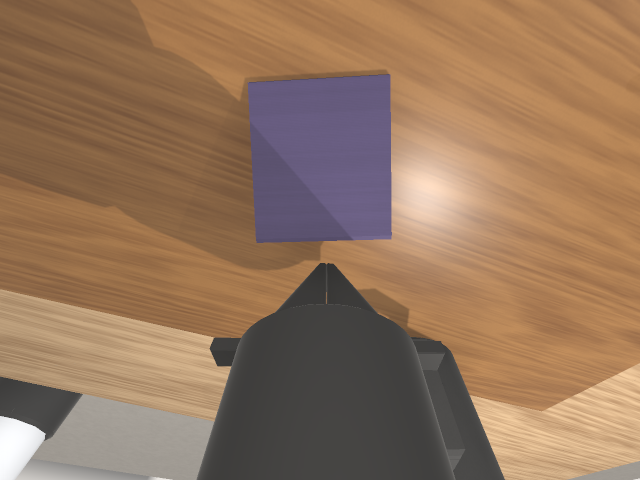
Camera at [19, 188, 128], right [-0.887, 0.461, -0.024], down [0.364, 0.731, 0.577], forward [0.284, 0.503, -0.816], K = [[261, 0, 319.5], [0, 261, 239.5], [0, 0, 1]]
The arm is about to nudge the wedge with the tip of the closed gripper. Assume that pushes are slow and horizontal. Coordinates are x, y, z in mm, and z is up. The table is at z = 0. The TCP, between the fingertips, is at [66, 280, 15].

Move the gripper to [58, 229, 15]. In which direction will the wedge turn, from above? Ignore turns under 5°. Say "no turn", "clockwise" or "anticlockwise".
clockwise

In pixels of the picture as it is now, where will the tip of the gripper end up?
[293, 197]

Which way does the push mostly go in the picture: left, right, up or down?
up

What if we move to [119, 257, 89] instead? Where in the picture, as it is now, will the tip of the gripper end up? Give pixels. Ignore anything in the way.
[166, 416]
